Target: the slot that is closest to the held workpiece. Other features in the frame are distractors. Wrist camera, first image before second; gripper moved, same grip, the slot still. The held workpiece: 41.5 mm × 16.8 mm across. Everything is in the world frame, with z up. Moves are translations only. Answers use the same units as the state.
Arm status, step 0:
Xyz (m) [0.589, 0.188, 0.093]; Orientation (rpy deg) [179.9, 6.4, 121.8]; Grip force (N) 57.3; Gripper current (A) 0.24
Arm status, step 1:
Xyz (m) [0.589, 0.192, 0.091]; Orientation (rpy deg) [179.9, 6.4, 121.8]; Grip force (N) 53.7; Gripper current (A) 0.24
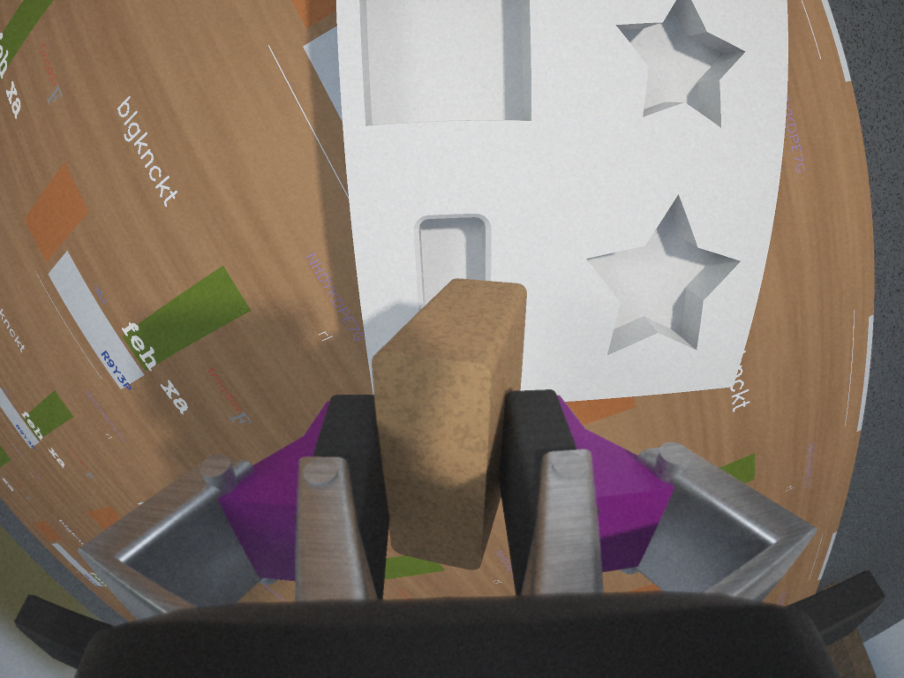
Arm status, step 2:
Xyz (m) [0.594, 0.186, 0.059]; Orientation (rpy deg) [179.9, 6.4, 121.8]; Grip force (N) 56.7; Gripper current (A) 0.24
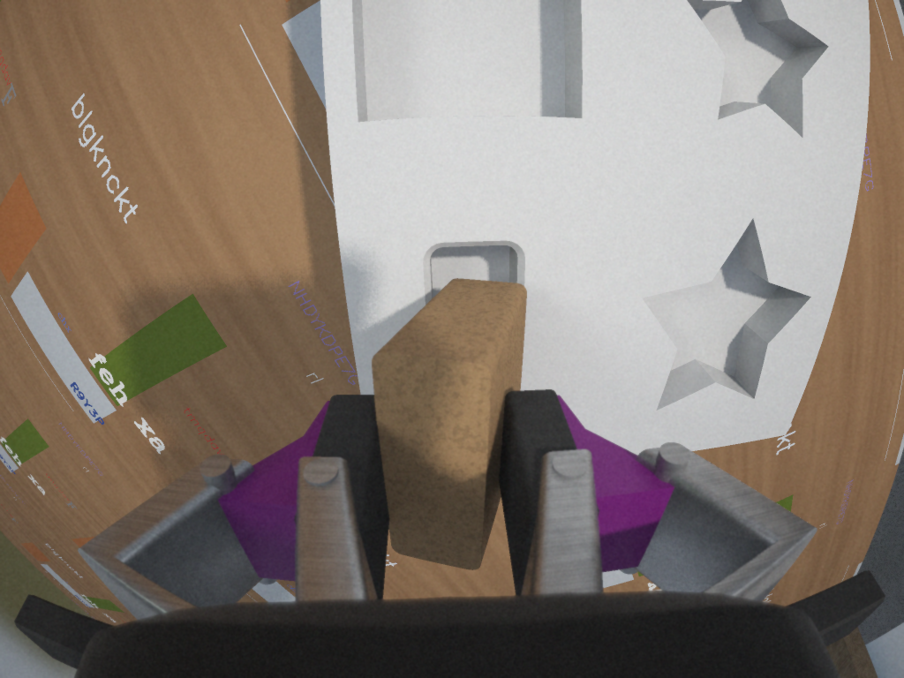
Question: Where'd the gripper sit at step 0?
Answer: [0.589, 0.188, 0.093]
